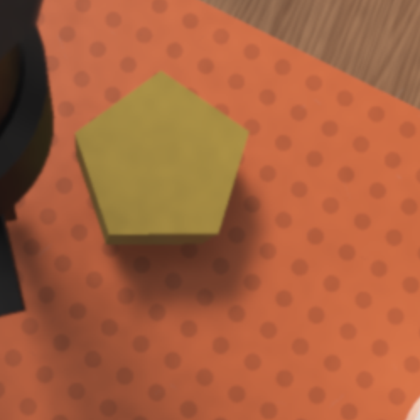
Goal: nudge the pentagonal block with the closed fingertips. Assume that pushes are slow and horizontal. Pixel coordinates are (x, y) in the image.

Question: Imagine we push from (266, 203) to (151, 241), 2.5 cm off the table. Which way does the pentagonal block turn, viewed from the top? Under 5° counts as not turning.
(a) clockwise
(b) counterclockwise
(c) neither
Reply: a
